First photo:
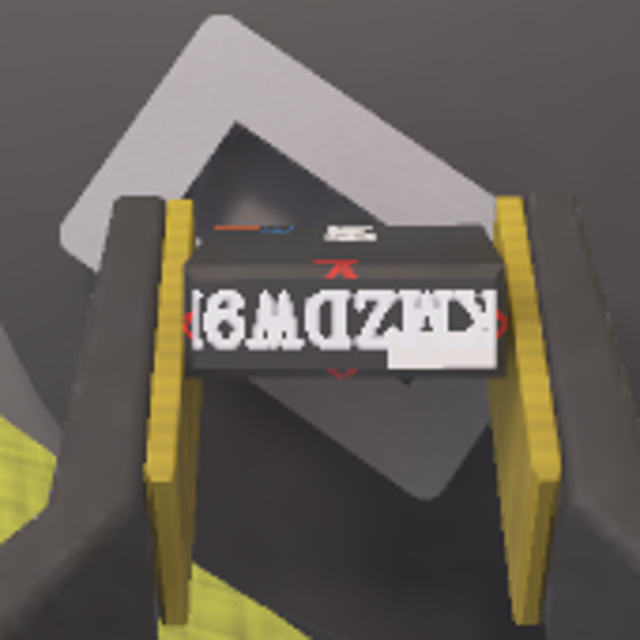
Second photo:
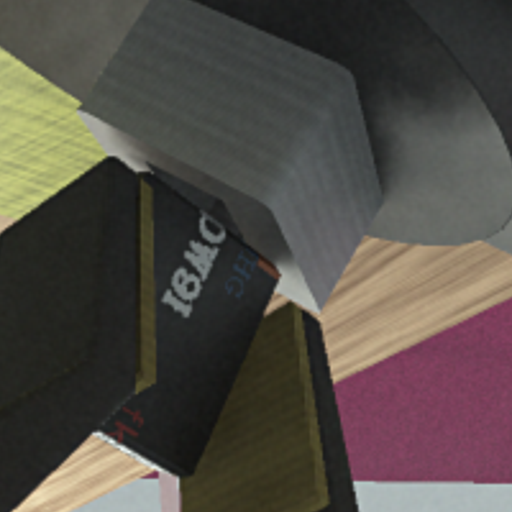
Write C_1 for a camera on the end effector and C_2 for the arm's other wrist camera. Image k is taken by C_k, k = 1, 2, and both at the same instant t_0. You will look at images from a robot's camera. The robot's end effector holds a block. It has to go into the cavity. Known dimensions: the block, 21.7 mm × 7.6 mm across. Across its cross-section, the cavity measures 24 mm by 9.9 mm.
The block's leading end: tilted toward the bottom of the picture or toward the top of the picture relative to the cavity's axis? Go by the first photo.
Up
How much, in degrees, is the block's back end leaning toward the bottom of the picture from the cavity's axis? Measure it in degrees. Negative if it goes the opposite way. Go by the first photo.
+8
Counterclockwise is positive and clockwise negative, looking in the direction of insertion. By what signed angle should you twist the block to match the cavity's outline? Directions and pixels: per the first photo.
-35°
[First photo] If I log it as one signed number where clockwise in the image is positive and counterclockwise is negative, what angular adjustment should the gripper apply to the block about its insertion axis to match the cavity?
35°
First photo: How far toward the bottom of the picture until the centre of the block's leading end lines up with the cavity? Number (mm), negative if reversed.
-1.5
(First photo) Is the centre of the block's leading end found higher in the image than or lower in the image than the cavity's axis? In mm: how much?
1.5 mm lower
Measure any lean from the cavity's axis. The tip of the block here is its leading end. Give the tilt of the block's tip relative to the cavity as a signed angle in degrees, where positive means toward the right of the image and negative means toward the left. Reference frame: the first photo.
+2°
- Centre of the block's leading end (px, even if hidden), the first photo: (348, 270)
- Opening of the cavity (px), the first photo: (321, 251)
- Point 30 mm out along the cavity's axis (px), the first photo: (324, 248)
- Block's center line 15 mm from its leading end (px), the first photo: (345, 299)
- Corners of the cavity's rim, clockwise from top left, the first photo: (235, 120), (475, 285), (408, 386), (167, 218)
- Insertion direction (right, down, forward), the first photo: [0.01, 0.14, 0.99]
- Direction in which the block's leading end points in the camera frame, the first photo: [0.05, 0.01, 1.00]
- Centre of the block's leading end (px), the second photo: (197, 218)
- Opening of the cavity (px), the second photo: (207, 219)
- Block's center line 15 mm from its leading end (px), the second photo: (138, 342)
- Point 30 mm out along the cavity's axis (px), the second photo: (61, 457)
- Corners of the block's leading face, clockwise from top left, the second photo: (117, 170), (149, 171), (274, 264), (240, 260)
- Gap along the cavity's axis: 0.9 mm
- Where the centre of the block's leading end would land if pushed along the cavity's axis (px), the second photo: (201, 211)
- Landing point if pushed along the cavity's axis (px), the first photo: (348, 270)
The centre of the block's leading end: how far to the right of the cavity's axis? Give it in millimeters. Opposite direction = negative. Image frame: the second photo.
-1.0
